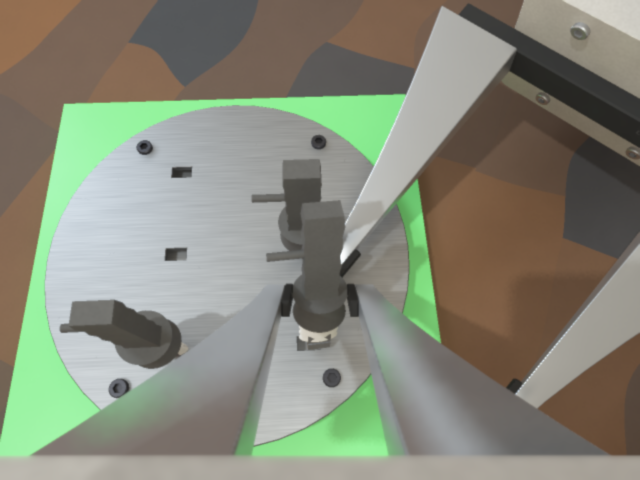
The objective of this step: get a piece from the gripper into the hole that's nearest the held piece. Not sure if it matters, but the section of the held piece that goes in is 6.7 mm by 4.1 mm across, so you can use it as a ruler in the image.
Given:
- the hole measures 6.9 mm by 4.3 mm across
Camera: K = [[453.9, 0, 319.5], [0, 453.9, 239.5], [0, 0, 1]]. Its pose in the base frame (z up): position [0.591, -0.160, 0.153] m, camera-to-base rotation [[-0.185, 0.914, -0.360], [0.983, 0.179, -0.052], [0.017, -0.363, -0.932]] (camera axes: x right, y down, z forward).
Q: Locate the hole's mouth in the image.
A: (308, 342)
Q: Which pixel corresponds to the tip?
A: (318, 342)
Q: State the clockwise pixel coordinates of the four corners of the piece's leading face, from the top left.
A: (306, 338), (327, 335), (330, 347), (307, 350)
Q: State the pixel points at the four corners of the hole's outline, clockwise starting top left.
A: (296, 336), (319, 335), (320, 349), (297, 350)
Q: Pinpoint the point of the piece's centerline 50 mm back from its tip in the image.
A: (322, 232)
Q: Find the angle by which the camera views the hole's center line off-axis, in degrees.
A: 8.5°
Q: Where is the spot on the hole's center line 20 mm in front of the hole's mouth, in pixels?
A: (308, 331)
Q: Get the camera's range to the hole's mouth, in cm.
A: 14.3 cm
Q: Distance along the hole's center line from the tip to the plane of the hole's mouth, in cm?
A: Can't tell exactly from nearly end-on: roughly 0.00 to 1.30 cm. A look from the side would settle it.
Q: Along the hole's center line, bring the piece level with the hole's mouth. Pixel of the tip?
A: (317, 343)
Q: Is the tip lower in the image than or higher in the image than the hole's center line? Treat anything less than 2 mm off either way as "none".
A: none
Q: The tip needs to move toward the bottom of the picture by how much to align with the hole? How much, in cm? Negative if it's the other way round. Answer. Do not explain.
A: -0.02
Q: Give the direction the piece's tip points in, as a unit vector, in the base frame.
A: [0.34, 0.06, -0.94]
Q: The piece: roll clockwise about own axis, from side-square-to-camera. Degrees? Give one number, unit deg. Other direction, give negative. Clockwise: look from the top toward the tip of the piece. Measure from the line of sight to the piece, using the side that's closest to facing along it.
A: -10.3
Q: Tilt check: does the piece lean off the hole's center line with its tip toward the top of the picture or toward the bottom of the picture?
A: Down
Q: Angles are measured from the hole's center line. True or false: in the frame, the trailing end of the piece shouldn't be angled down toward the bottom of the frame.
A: False
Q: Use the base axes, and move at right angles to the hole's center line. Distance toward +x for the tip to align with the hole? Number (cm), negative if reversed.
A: +0.04
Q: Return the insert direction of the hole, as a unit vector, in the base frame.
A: [0.00, 0.00, -1.00]
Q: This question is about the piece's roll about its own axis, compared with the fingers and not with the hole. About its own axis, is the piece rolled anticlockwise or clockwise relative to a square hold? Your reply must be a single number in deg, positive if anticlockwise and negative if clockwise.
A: +8.5
